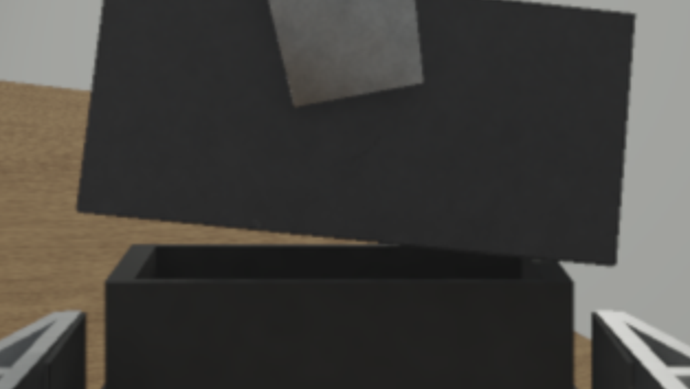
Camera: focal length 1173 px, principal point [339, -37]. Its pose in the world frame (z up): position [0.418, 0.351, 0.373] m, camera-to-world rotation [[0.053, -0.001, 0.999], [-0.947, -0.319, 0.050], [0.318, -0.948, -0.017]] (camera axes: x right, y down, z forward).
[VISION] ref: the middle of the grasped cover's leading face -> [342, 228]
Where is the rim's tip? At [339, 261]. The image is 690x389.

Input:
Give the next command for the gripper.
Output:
Tilt the grasped cover's back end 6 degrees left and 7 degrees to the near side, pivoting on its leading end. Roll it 3 degrees clockwise, as seen from its back end. Shift the grasped cover 8.2 mm to the far side. Then slide it straight on.
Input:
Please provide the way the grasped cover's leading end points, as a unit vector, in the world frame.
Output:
[-0.12, -0.22, -0.97]
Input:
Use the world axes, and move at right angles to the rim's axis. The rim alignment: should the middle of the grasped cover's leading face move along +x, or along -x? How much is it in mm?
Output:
+x, 8.1 mm
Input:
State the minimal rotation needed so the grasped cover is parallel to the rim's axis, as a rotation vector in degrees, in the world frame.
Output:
[-6, -6, 2]
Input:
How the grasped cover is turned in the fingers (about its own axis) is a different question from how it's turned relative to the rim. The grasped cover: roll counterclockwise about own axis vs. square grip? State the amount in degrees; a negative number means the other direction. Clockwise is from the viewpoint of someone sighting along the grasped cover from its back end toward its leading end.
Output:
0
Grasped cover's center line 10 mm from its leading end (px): [352, 136]
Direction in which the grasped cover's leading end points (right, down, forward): [-0.10, 0.99, -0.11]
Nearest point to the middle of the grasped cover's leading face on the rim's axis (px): [339, 212]
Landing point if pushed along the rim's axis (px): [342, 280]
